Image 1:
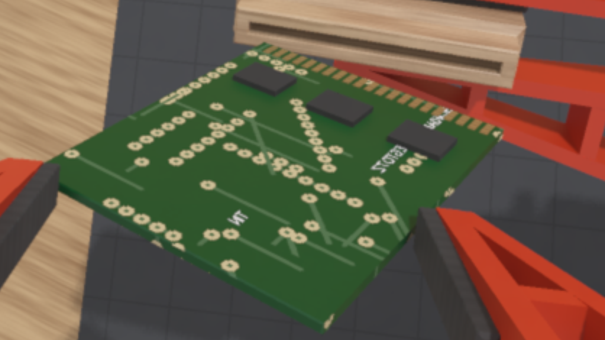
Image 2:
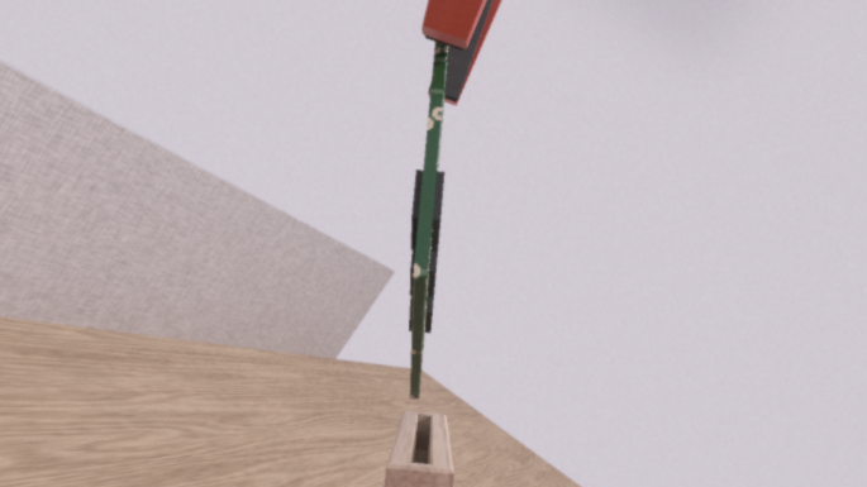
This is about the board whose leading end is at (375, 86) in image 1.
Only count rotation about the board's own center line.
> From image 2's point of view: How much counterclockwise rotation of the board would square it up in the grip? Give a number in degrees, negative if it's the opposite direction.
0.1
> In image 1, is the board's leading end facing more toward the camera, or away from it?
Away
